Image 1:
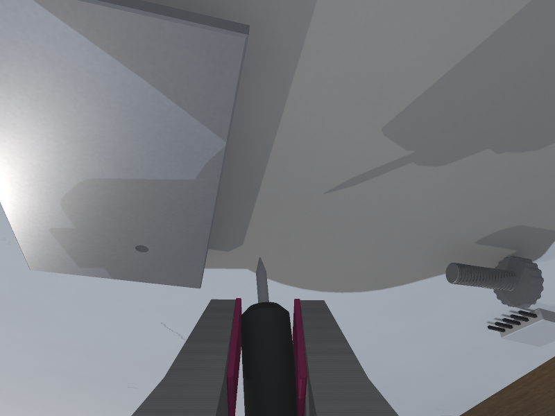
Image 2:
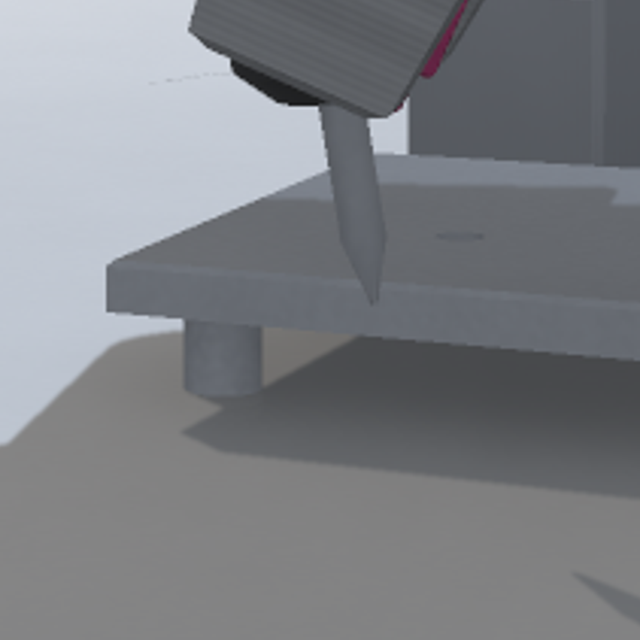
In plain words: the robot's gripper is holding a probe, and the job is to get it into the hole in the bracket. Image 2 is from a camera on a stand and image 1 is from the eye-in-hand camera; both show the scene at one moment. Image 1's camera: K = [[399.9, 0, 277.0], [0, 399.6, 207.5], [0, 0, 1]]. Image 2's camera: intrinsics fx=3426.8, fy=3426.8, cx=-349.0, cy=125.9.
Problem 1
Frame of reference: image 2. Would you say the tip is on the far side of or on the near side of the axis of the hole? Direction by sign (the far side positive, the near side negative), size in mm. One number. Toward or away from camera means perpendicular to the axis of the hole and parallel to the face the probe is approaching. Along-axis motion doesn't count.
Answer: -28.7
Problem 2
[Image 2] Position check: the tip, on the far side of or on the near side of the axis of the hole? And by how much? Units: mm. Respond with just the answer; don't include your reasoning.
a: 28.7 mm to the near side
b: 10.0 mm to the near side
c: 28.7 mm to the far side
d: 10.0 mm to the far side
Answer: a
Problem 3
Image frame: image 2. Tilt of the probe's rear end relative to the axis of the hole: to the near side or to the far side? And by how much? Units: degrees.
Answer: 5 degrees to the near side
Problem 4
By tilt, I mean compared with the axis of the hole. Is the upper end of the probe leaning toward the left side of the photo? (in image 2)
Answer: Yes
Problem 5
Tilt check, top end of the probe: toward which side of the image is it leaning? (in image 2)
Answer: Left
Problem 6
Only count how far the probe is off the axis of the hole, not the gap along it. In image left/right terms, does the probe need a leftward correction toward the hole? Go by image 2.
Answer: No
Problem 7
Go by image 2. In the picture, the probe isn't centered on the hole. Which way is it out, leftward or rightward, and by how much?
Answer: Leftward, 5.0 mm
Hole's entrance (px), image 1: x=141, y=248
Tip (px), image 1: x=259, y=257
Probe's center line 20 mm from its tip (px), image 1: x=266, y=339
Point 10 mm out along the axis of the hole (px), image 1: x=132, y=284
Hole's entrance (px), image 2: x=460, y=236
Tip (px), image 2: x=374, y=304
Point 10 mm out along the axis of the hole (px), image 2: x=460, y=82
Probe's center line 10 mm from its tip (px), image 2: x=346, y=133
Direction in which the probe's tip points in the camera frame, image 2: [0.20, 0.96, 0.19]
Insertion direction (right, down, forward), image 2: [0.03, 0.99, 0.15]
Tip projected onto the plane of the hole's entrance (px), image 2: x=374, y=330
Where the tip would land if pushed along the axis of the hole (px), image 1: x=260, y=252
